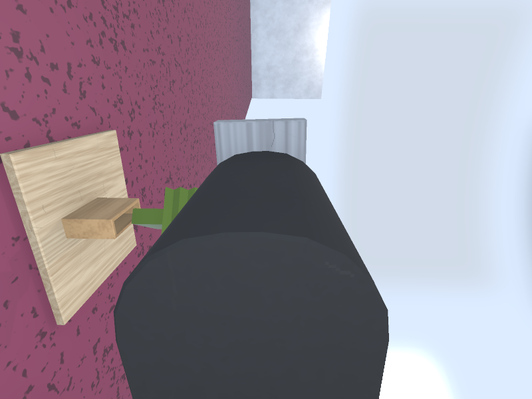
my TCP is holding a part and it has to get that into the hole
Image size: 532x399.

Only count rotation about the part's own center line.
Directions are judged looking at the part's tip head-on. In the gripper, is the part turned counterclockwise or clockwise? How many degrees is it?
32 degrees counterclockwise
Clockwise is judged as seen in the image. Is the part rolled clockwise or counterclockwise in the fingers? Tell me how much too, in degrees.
32 degrees clockwise
